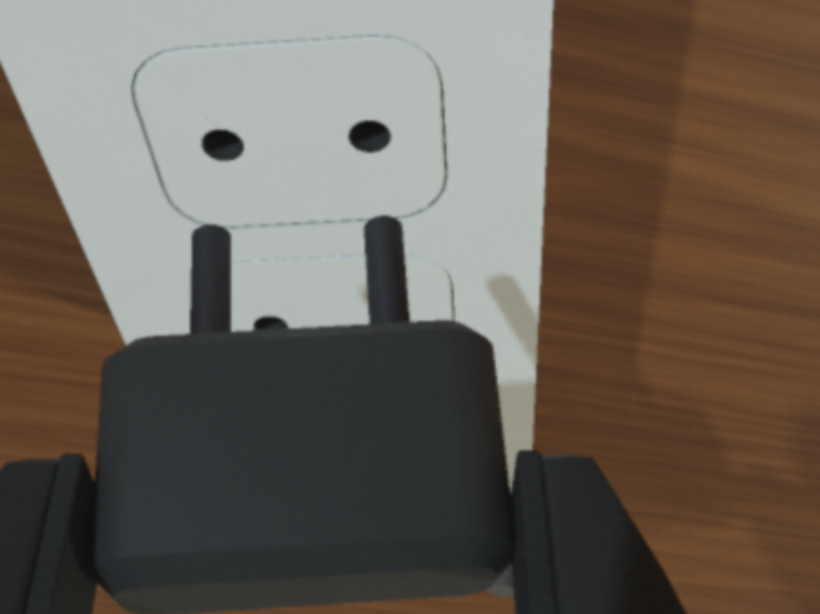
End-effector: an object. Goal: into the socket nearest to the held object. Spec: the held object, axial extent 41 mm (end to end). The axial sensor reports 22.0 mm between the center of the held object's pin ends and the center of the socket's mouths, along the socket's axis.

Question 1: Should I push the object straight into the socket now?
Not yet. Tilt the object's rear end 5 deg left and 10 deg towards the camera, pivoting on its tip. Twist it 4 deg counterclockwise, as seen from its rear end. Shift the object 0.9 mm left and 7.0 mm away from the camera. Then push it straight in.

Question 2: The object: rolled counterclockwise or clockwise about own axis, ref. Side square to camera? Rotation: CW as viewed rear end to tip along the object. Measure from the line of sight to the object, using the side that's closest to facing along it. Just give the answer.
counterclockwise

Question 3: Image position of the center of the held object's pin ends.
[297, 227]

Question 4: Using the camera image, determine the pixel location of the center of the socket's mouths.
[295, 141]

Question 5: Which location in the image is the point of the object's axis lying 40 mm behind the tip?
[307, 581]

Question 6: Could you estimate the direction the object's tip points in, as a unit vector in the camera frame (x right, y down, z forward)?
[-0.07, -0.90, 0.44]

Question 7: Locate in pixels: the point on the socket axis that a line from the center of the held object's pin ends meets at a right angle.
[286, 269]

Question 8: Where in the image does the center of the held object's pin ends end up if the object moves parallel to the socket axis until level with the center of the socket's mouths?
[306, 98]

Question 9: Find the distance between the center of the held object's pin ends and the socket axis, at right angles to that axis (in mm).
7.1 mm
